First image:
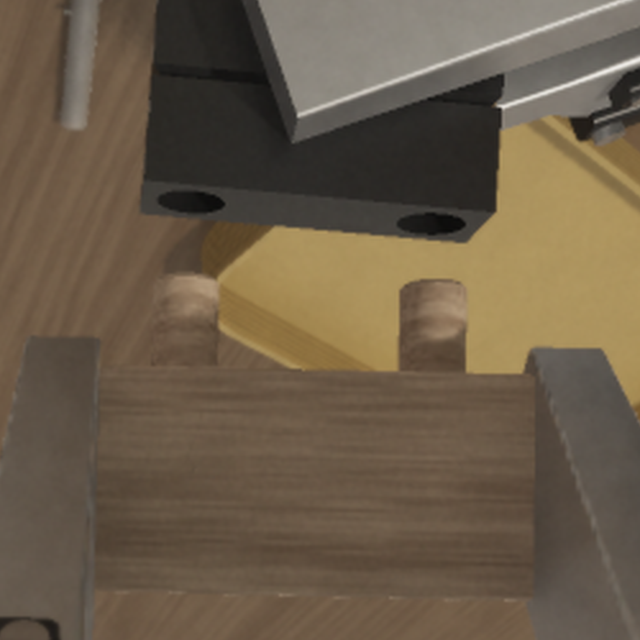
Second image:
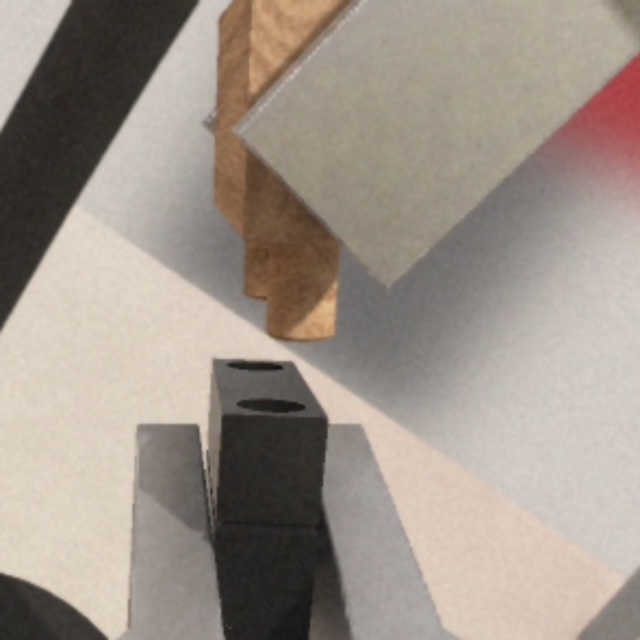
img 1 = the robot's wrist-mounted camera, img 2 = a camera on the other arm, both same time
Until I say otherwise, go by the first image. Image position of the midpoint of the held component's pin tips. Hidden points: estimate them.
[309, 282]
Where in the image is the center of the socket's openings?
[311, 213]
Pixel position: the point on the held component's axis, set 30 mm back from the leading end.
[305, 527]
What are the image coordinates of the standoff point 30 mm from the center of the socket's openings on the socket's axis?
[294, 451]
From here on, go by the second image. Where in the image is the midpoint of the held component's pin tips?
[283, 314]
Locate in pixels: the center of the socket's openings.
[262, 383]
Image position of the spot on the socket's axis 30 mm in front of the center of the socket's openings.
[279, 150]
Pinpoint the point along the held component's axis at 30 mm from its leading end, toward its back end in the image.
[296, 70]
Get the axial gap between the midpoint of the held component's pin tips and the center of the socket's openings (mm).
9.4 mm
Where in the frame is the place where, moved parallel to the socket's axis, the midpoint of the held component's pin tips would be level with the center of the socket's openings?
[278, 384]
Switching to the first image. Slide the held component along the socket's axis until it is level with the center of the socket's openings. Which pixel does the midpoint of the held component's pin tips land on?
[315, 207]
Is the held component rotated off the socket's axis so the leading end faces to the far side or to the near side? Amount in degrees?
Near side, 2°
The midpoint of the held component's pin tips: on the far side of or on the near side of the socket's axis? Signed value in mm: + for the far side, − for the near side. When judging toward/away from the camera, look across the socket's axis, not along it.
-2.1
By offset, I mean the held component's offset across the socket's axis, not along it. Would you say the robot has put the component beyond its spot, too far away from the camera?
No
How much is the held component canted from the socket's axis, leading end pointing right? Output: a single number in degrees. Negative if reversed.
-3
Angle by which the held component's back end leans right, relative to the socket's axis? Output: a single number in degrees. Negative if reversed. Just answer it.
3
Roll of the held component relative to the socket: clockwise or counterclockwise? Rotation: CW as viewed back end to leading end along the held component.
Counterclockwise
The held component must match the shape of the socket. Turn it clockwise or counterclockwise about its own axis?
Clockwise
